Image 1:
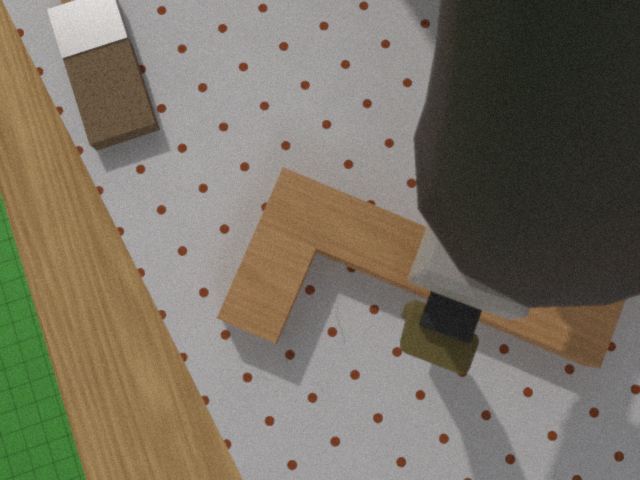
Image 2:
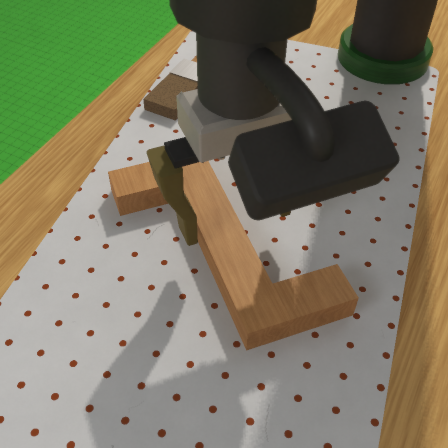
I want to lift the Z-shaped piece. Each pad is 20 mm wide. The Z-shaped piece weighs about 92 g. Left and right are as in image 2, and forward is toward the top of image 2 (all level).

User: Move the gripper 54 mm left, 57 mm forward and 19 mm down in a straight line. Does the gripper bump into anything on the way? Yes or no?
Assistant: Yes
